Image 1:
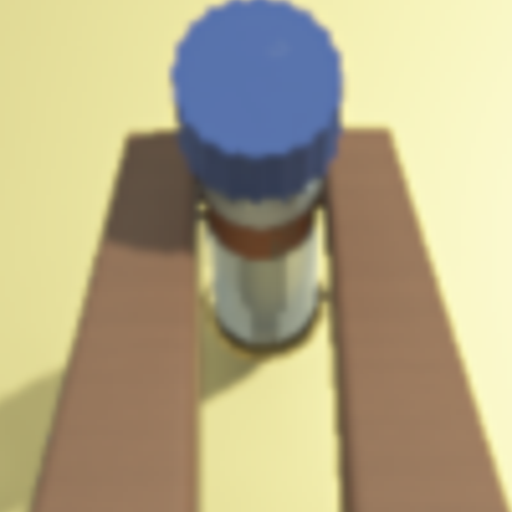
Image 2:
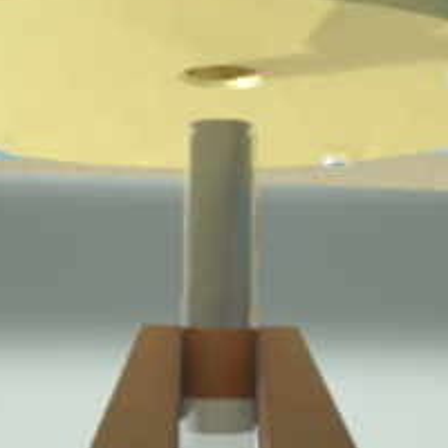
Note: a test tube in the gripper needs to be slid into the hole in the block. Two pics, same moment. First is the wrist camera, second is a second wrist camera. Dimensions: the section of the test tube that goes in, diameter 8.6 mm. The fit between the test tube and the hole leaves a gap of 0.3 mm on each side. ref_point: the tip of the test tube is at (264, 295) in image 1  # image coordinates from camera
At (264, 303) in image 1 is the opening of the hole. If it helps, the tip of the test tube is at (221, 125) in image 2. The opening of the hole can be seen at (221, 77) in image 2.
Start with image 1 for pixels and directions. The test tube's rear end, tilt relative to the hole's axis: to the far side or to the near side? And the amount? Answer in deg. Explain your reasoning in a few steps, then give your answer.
Tip at (264, 295)
30 mm back along its center line: (260, 177)
If it were straight, that would be at (260, 177)
The difference has a component of 0.0 px to the far side
At about 13.54 px/mm, that's 0.0 / 13.54 = 0.0 mm
Its rear end leans asin(0.0 / 30) = 0° that way
=> 0°
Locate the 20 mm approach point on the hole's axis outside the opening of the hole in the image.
(262, 233)
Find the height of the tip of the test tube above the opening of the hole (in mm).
6.0
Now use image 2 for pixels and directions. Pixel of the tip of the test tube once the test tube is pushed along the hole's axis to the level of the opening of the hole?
(222, 75)
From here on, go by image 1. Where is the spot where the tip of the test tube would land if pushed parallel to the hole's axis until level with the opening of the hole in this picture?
(264, 314)
